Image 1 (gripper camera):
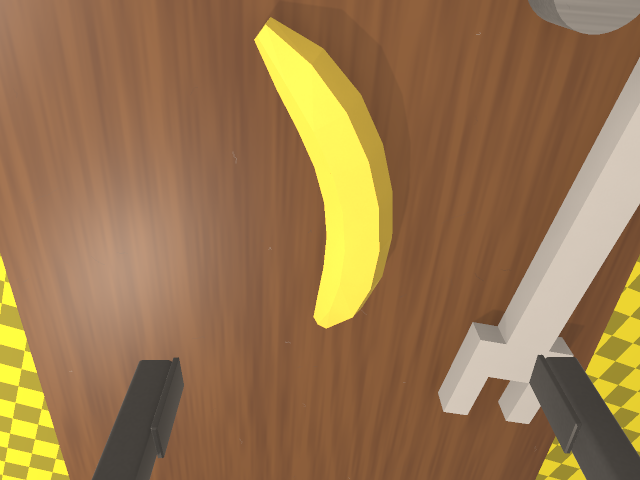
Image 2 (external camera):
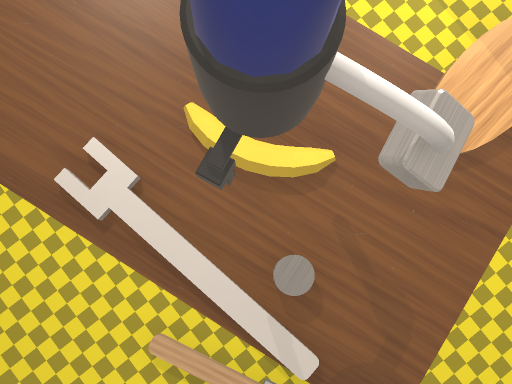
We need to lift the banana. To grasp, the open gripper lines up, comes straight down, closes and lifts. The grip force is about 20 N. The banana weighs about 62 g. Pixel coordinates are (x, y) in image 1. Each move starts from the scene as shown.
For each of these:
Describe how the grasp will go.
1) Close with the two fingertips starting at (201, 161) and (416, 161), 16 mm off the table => It slips out of the fingers as they lift.
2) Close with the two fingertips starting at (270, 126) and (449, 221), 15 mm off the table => It slips out of the fingers as they lift.
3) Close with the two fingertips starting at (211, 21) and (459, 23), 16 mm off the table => The fingers miss it, and close on air.
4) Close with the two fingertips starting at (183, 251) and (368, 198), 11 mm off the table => A finger hits the banana on the way in.
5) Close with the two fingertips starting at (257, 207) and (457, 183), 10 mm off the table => It's held firmly, and lifts cleanly.
